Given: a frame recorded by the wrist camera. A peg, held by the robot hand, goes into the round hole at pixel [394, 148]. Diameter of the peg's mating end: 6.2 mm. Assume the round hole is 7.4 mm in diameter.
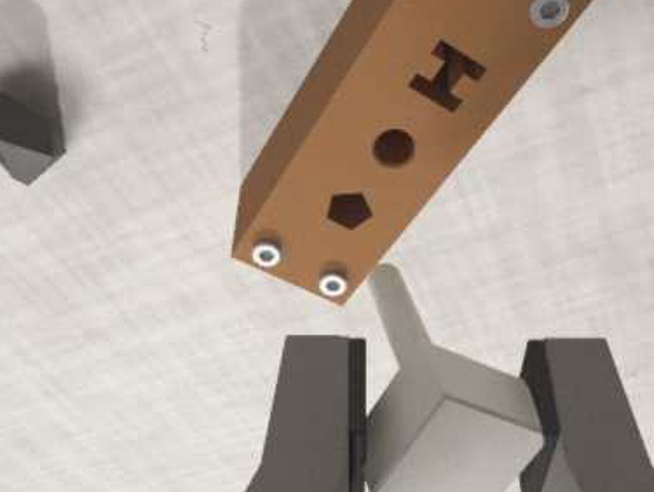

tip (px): [382, 278]
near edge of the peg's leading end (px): [381, 262]
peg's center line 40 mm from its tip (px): [445, 426]
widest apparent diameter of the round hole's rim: 41 px
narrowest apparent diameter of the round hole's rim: 36 px
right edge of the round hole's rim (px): [415, 147]
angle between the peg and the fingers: 16°
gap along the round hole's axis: 0.0232 m
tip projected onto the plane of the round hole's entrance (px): [380, 194]
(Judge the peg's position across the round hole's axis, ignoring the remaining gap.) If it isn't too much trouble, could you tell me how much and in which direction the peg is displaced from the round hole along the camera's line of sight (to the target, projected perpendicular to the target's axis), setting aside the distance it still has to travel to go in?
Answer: 9.8 mm away from the camera
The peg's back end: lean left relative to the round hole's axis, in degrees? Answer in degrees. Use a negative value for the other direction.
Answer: -12
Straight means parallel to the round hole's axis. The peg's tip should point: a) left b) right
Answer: b
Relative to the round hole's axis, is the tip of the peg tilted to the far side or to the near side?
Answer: far side
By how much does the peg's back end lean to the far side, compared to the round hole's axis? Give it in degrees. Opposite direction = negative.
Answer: -11
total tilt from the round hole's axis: 16°
